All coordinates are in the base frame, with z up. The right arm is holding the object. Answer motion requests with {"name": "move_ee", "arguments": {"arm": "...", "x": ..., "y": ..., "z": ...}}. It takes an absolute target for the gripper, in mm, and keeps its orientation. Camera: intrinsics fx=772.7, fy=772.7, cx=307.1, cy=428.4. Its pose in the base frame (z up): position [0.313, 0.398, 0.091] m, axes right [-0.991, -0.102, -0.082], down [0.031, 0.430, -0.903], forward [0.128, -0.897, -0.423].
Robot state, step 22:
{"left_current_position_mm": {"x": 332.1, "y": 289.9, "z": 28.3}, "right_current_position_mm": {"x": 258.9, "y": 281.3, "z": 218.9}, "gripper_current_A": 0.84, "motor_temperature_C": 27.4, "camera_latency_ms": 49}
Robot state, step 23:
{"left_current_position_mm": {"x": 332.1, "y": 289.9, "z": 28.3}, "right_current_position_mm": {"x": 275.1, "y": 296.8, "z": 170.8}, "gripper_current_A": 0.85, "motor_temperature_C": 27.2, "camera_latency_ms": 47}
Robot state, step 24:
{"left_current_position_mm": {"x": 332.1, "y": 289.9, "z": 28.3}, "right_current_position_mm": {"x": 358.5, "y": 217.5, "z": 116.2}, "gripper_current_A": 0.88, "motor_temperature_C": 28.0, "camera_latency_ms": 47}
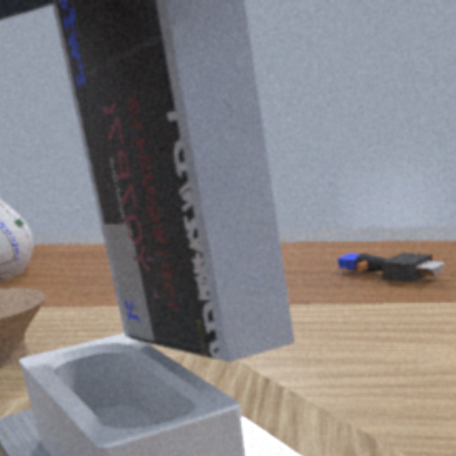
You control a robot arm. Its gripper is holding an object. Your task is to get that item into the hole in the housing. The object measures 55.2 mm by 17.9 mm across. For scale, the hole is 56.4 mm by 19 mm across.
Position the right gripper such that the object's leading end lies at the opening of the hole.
{"name": "move_ee", "arguments": {"arm": "right", "x": 376.7, "y": 226.5, "z": 110.4}}
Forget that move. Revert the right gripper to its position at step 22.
{"name": "move_ee", "arguments": {"arm": "right", "x": 258.9, "y": 281.3, "z": 218.9}}
